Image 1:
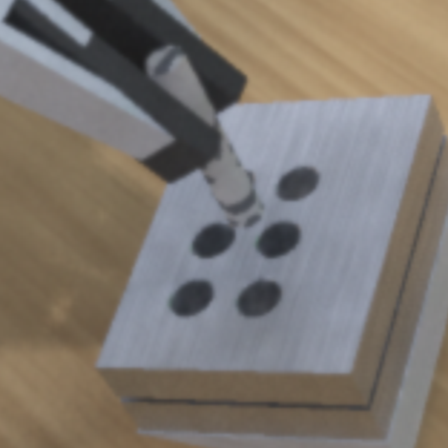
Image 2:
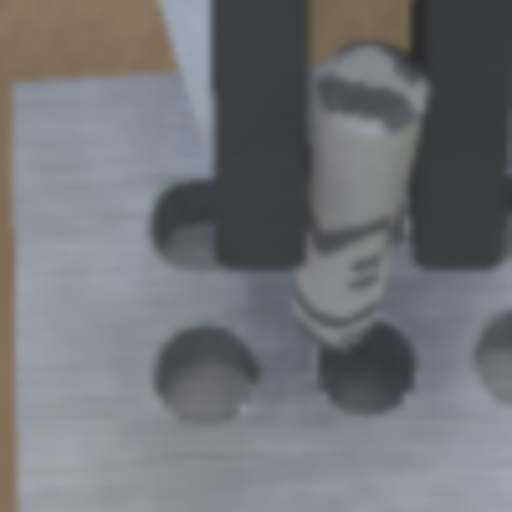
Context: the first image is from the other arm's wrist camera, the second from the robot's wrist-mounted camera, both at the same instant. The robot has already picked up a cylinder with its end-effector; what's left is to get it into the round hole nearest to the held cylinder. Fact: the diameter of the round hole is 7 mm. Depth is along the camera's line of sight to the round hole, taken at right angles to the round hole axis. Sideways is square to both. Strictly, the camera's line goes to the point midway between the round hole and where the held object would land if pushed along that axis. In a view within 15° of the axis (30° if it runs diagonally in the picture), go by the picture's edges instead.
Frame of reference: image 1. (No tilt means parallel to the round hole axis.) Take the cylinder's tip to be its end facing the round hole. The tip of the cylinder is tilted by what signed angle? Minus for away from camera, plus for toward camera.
+3°

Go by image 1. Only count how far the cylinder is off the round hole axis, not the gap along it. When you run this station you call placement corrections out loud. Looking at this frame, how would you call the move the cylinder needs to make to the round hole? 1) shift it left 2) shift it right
2

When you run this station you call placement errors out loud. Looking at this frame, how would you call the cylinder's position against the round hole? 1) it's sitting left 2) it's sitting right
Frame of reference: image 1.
1

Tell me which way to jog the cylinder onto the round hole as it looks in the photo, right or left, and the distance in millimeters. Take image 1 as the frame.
Right, 2.4 millimeters

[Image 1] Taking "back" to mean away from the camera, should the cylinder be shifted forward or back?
back

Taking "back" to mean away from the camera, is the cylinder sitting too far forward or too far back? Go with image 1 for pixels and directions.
too far forward
